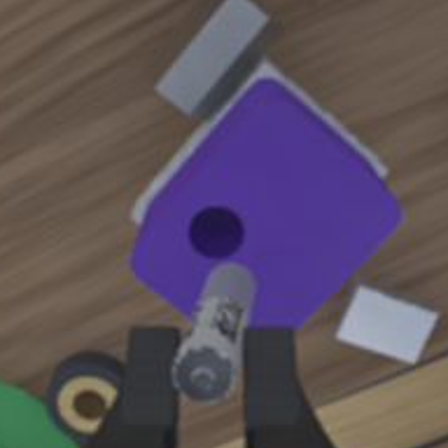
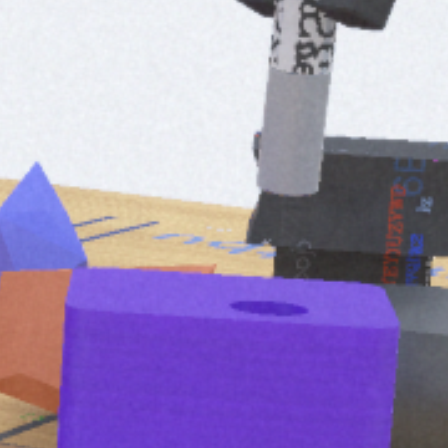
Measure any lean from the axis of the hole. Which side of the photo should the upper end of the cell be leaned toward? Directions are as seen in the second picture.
The left.

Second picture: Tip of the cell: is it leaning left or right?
Left.

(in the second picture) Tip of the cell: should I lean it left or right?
Right.

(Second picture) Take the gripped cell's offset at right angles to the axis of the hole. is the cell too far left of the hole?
no

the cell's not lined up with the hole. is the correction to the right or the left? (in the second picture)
to the left

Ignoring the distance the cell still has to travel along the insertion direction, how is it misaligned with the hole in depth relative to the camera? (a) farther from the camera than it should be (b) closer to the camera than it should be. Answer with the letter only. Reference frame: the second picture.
a

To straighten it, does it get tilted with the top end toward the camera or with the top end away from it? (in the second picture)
Top away
